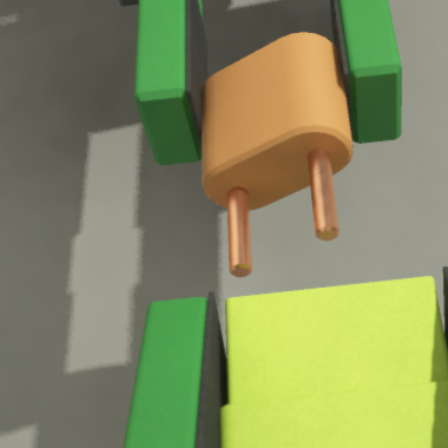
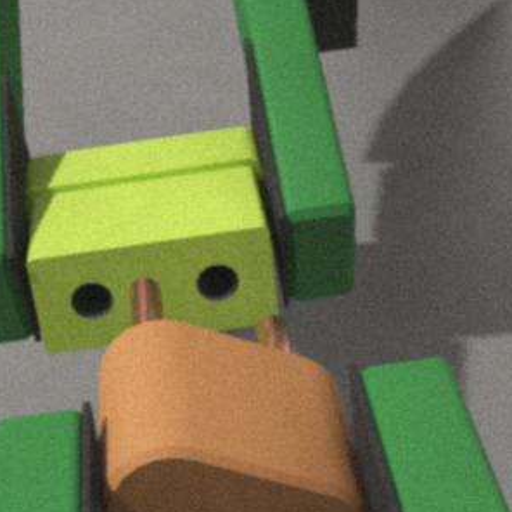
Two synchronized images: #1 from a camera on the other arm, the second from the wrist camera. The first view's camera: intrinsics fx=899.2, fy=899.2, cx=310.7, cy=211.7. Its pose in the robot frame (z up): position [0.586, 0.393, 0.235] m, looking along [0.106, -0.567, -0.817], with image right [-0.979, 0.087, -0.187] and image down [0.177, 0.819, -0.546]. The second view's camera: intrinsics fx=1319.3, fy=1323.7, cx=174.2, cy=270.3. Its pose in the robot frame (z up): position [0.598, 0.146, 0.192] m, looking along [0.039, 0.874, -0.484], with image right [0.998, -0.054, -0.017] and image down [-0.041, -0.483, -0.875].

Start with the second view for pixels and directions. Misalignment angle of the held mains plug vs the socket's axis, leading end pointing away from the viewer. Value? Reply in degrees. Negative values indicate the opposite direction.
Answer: 0
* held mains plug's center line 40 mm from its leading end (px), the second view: [235, 493]
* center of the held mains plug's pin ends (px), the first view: [283, 254]
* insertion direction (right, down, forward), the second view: [-0.05, -0.51, 0.86]
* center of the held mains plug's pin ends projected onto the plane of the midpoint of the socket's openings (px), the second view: [202, 267]
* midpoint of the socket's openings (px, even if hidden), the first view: [331, 311]
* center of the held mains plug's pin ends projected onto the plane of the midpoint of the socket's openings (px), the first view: [287, 307]
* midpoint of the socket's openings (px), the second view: [154, 291]
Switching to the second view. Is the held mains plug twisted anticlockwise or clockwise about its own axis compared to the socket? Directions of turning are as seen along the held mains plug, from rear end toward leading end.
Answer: clockwise
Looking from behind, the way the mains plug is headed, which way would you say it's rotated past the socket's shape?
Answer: Clockwise.
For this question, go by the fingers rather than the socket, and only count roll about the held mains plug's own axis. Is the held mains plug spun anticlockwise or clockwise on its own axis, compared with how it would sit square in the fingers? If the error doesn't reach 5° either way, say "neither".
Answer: clockwise
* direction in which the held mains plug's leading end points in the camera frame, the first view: [0.08, 0.80, -0.59]
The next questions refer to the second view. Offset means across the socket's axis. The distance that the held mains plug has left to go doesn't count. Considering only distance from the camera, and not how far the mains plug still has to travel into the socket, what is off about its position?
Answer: It is too close to the camera
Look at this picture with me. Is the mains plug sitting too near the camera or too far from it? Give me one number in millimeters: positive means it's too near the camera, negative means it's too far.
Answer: +3.3 mm
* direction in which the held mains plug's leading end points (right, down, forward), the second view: [-0.05, -0.51, 0.86]
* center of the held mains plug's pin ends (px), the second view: [208, 307]
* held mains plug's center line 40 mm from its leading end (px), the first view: [271, 95]
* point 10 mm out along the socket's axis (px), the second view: [157, 328]
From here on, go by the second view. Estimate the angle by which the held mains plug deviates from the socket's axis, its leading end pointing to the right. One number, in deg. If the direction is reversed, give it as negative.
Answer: 0
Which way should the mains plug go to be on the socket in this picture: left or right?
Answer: left
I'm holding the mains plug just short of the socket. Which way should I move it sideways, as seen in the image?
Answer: Left.
